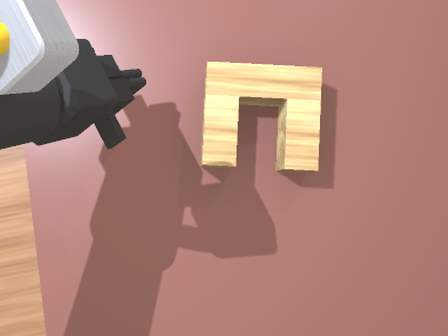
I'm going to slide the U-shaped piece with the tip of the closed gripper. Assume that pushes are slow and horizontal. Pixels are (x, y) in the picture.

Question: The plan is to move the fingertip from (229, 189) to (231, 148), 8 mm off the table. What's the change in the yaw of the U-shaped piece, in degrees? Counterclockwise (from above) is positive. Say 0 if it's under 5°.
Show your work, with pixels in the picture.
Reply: In the picture, it goes mostly up.
The center of mass is at (259, 112).
The push's line passes left of the center of mass.
Pushing up, left of the center of mass, turns it clockwise.
Answer: -15
